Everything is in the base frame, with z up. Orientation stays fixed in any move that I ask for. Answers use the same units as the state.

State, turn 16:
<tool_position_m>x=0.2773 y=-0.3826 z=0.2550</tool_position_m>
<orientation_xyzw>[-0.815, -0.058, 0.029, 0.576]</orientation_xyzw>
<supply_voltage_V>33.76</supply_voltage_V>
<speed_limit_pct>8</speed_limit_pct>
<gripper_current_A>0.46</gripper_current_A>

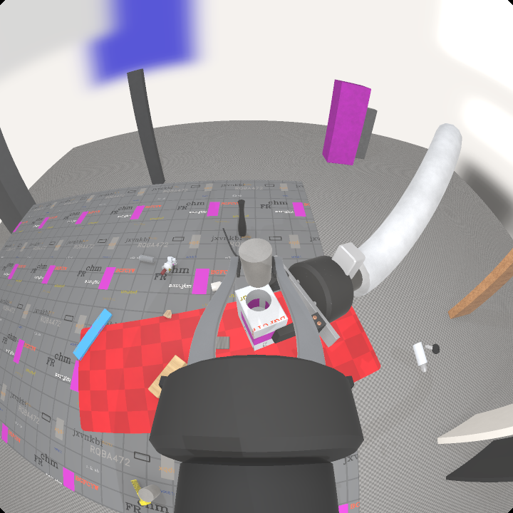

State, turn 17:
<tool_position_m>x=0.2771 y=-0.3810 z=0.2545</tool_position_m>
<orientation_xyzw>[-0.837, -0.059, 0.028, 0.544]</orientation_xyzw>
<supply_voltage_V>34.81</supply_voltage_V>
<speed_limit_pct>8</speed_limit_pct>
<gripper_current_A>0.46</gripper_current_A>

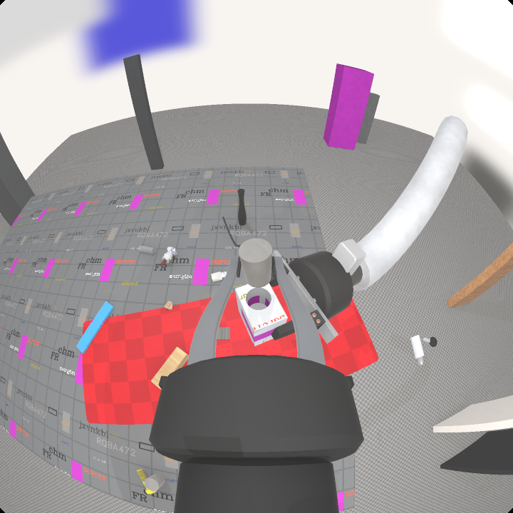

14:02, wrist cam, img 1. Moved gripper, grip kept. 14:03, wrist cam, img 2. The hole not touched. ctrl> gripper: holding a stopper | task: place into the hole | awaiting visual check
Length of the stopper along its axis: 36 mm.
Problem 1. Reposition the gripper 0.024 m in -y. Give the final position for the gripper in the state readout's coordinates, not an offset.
x=0.2771 y=-0.4050 z=0.2545
